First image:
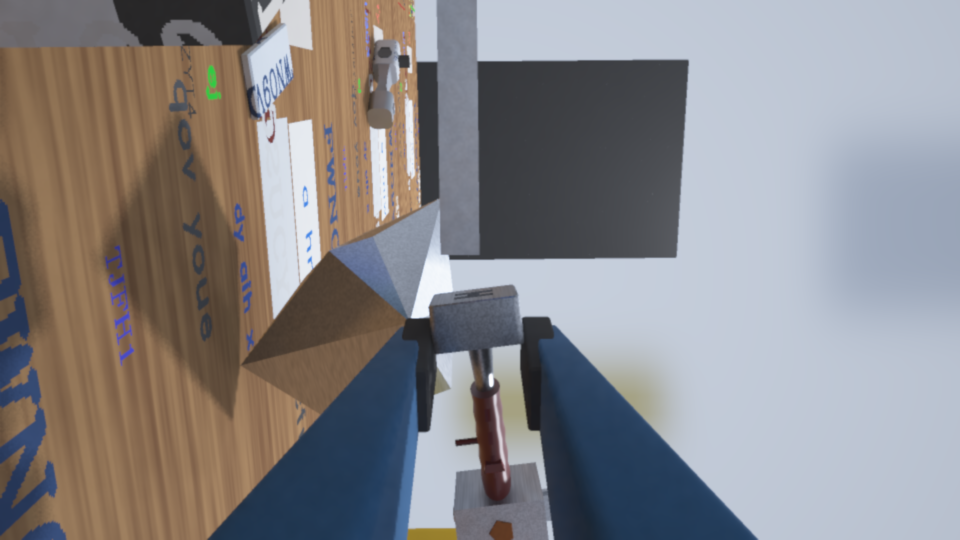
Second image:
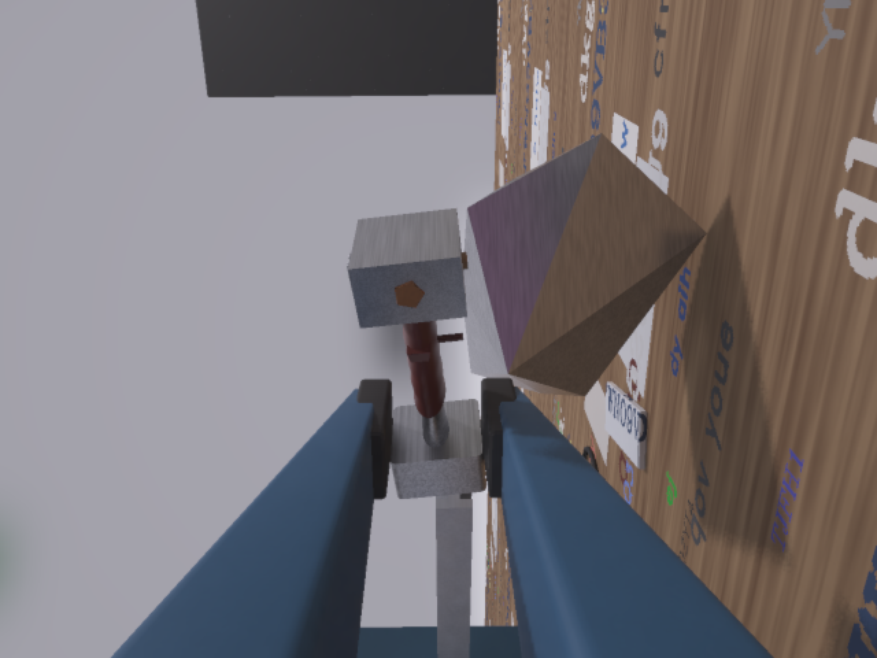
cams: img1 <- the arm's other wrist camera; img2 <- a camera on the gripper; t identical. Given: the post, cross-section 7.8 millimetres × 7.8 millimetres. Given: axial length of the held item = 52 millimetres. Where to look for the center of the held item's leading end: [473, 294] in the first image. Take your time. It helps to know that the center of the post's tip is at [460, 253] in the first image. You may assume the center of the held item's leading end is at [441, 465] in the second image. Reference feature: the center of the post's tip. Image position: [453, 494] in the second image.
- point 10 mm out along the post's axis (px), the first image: [461, 301]
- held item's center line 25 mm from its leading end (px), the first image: [488, 411]
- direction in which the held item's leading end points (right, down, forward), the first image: [-0.12, -0.99, -0.10]
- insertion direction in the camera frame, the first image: [-0.01, -0.99, -0.10]
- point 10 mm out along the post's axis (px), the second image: [454, 459]
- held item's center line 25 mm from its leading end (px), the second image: [426, 367]
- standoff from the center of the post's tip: 8.5 mm
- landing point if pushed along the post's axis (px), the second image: [441, 495]
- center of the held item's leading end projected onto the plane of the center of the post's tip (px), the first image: [473, 253]
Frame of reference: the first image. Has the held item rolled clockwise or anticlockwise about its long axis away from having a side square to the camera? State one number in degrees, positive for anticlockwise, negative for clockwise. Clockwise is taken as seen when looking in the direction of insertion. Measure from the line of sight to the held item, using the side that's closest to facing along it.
1
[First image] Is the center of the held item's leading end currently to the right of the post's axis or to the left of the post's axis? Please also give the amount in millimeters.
2.6 mm right
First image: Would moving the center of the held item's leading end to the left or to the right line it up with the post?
left
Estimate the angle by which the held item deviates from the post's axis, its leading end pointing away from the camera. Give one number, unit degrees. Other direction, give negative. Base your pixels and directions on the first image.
0
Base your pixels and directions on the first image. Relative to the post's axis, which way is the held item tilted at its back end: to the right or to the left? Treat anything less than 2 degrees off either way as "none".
right
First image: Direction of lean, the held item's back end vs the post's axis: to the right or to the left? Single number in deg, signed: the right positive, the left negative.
6
